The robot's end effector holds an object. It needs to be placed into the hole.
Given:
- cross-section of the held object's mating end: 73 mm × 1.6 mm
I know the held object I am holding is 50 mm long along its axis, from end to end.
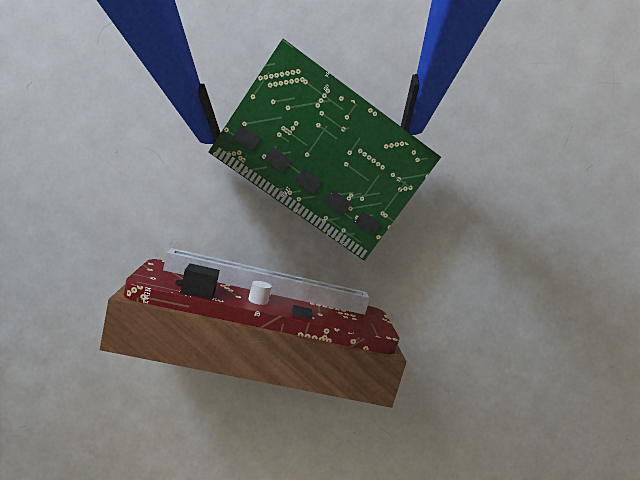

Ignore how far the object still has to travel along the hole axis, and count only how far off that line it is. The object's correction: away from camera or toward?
Toward the camera.

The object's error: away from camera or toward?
Away from the camera.

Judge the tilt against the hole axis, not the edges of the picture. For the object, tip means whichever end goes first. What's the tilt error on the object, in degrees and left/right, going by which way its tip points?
21° left
